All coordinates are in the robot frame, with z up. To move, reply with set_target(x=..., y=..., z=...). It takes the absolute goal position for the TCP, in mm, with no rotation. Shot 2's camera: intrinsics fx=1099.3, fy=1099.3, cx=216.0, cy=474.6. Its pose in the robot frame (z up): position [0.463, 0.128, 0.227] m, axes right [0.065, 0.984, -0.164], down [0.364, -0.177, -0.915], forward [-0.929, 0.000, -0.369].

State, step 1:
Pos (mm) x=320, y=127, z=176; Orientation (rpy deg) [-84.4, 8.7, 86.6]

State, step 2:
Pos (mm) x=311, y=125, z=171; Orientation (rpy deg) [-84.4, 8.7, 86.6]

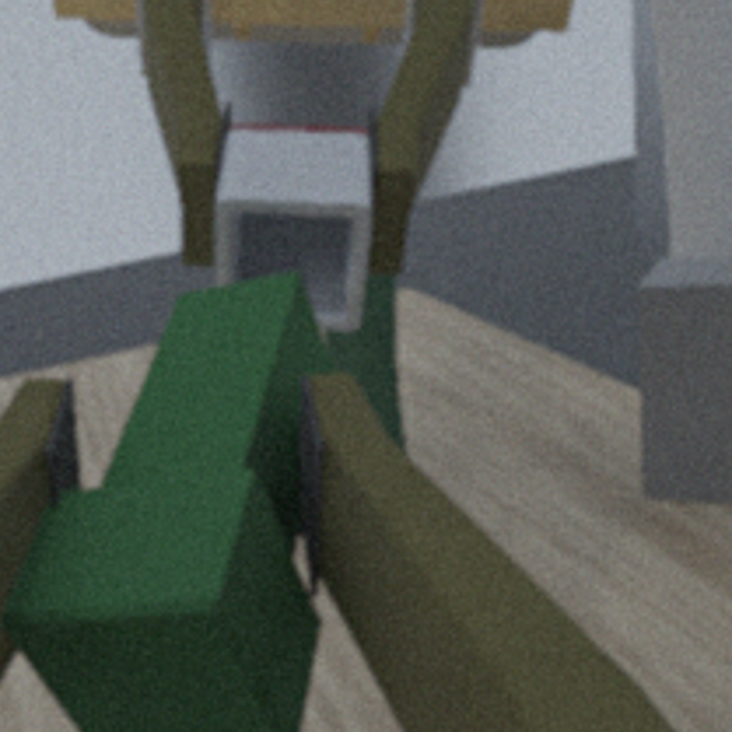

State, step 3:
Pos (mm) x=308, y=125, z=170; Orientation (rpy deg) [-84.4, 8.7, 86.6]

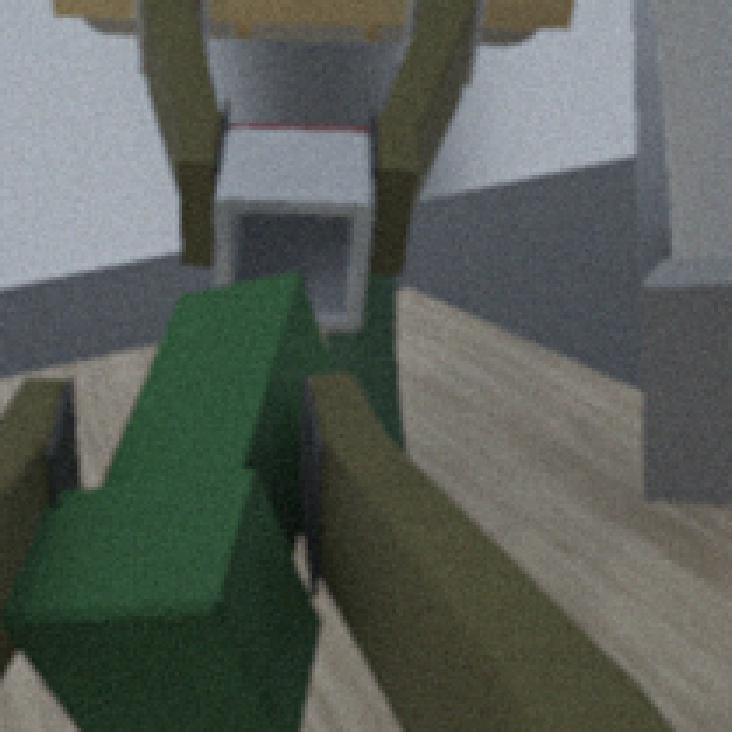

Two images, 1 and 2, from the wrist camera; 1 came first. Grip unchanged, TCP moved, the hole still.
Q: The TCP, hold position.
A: set_target(x=308, y=125, z=170)
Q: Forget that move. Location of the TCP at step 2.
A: x=311, y=125, z=171
